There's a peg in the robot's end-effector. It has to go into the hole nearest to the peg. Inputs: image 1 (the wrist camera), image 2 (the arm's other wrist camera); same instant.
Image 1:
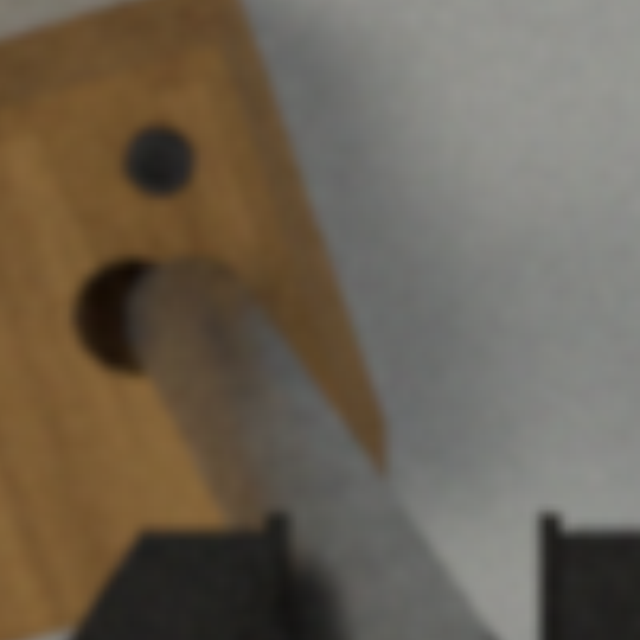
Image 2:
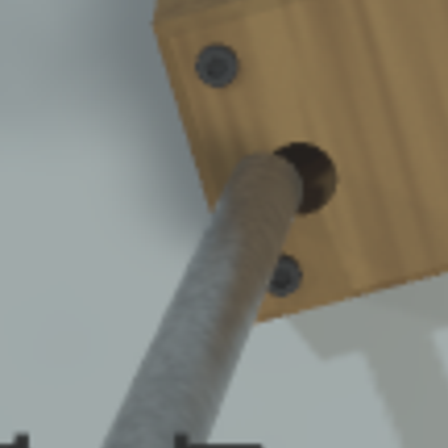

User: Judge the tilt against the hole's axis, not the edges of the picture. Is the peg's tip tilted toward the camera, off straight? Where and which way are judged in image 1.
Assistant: No.
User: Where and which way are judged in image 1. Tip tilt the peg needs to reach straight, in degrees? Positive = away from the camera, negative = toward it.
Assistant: -10.8°
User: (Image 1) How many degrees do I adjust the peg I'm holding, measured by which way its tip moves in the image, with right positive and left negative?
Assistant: 10.6°
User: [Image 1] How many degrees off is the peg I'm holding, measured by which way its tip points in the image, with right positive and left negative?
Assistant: -10.6°
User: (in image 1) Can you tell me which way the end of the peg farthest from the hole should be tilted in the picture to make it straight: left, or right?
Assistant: Left
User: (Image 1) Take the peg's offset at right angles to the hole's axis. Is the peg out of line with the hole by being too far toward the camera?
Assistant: Yes
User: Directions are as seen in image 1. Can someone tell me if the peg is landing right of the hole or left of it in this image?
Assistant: It's landing right of it.
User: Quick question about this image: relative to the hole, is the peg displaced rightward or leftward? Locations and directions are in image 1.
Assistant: It's displaced rightward.
